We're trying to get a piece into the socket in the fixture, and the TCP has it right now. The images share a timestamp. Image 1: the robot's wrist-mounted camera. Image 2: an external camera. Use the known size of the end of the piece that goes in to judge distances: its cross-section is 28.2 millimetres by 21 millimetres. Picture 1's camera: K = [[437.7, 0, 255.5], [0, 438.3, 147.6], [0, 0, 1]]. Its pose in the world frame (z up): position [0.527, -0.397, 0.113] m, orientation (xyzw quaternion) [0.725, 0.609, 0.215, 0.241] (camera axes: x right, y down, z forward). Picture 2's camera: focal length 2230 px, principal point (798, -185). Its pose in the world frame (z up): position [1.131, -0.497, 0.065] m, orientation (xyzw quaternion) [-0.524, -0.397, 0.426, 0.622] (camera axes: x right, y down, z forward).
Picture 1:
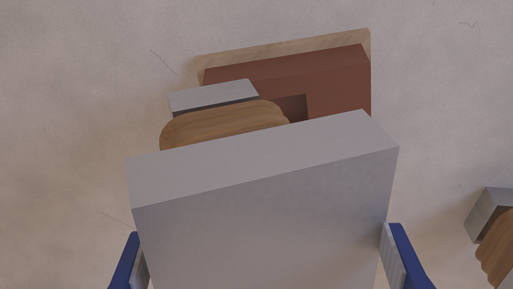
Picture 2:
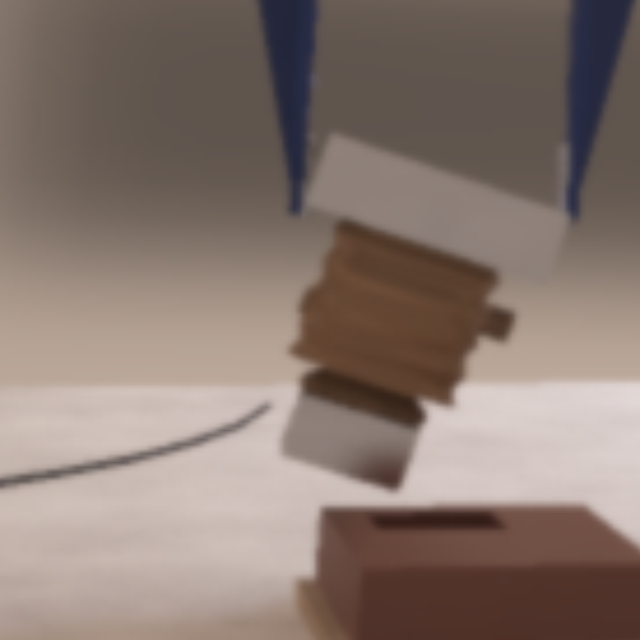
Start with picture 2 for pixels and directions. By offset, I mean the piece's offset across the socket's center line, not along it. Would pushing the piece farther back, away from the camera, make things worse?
Yes
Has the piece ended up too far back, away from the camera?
Yes
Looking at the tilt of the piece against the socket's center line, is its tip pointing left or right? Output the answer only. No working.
Left
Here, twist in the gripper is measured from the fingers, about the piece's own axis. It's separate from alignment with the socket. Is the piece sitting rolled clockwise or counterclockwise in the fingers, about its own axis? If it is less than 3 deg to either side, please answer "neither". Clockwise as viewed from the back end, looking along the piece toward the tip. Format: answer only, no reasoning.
neither
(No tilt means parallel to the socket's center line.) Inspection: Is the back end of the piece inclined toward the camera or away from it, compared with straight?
The back end is inclined 2° away from the camera.
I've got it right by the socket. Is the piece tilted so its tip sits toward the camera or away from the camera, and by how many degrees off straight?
Tip toward the camera, 2°
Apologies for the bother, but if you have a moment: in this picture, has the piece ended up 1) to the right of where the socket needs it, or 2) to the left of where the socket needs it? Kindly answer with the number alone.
2
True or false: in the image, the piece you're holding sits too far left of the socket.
True
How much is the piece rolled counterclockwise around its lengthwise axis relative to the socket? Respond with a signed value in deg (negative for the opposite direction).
-8
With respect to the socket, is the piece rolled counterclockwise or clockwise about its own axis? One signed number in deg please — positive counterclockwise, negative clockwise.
-8
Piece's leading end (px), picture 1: (210, 110)
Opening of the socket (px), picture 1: (272, 122)
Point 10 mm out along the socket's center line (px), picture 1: (273, 137)
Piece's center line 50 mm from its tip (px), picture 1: (251, 201)
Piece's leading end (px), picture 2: (338, 468)
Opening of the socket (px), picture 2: (436, 520)
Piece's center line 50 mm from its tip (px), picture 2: (416, 256)
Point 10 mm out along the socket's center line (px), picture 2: (439, 474)
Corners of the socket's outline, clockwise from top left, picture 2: (365, 512), (490, 511), (509, 528), (379, 530)
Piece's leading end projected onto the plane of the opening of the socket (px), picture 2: (335, 509)
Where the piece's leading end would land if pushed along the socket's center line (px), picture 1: (211, 97)
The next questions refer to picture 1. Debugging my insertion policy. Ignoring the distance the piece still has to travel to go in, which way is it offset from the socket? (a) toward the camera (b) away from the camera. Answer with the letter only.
a
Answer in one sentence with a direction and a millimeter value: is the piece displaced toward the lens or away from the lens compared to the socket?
It is displaced 11 mm toward the lens.
